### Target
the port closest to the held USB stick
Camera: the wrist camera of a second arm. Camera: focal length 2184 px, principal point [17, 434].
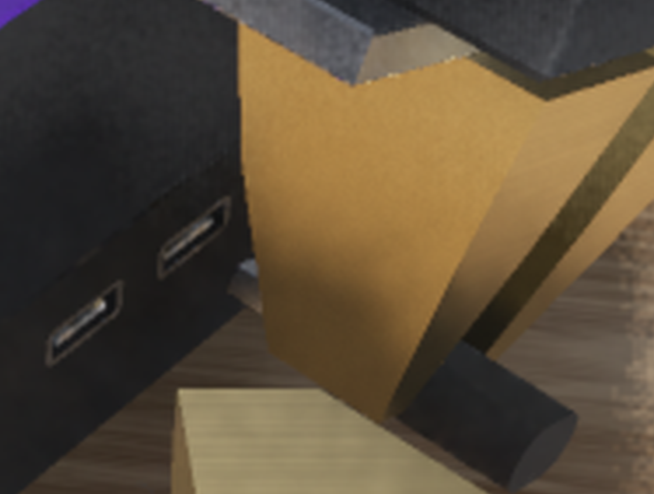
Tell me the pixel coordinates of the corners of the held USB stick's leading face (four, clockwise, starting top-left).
[236, 263], [285, 246], [274, 274], [225, 292]

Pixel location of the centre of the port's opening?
[193, 237]

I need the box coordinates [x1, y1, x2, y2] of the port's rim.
[161, 200, 225, 274]

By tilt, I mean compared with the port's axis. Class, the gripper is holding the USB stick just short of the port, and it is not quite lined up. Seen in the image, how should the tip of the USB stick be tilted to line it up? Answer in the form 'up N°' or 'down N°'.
up 2°

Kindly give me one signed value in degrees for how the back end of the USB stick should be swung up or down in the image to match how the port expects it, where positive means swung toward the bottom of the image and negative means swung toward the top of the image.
+2°

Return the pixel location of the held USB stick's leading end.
[255, 268]

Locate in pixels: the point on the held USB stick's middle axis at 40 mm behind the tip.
[500, 424]

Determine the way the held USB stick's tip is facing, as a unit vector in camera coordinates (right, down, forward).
[-0.73, -0.53, 0.44]

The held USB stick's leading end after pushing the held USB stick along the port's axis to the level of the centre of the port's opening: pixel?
[195, 226]

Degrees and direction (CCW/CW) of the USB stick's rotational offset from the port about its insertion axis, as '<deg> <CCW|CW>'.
25 CW

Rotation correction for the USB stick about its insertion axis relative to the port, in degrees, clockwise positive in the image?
-25

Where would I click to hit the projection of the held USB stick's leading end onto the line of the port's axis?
[253, 279]

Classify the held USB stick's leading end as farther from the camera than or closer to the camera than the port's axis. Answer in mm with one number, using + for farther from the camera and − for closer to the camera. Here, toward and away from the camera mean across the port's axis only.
-1.7

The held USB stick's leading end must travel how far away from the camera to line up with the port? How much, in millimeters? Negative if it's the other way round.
1.7

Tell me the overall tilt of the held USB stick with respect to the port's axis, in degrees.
2°
